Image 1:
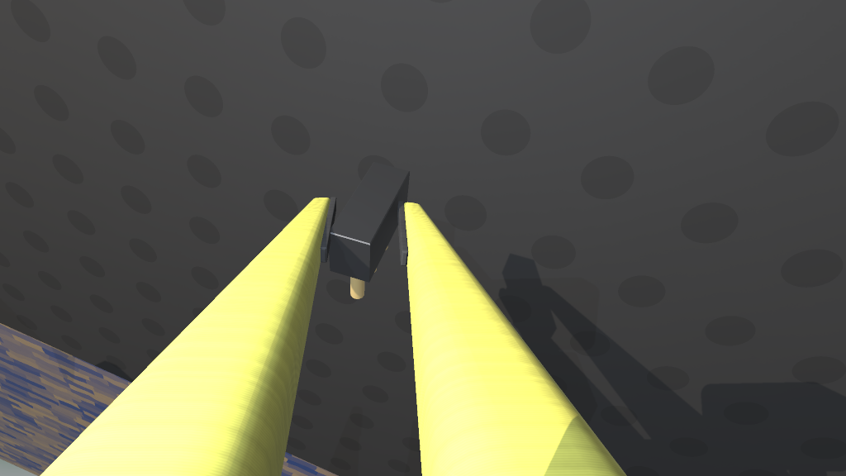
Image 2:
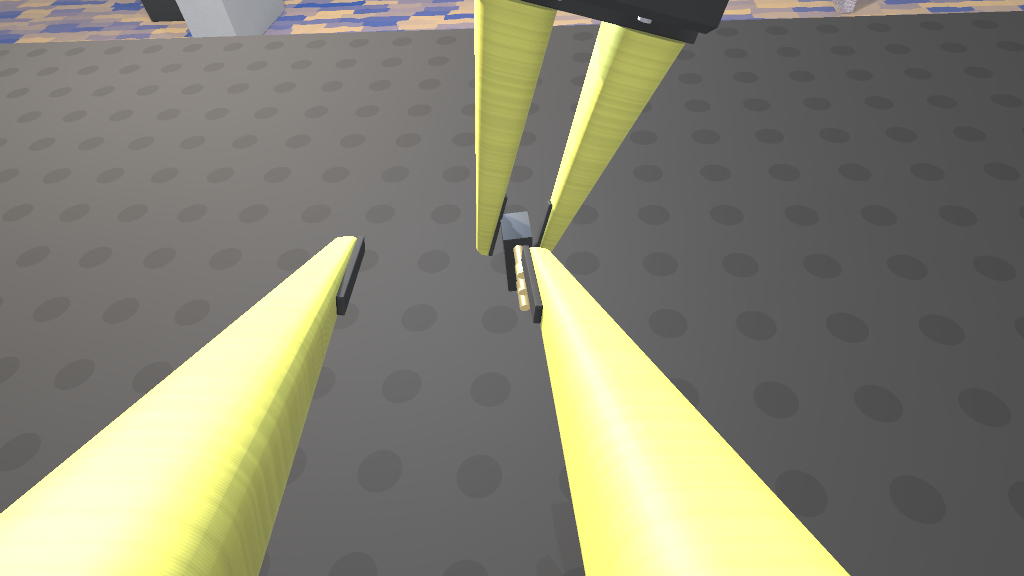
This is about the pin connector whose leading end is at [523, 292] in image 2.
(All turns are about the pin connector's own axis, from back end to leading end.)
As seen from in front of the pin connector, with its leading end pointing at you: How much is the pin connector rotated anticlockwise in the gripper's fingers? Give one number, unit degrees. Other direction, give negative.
19
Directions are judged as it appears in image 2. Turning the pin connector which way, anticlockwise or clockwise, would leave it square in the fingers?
clockwise
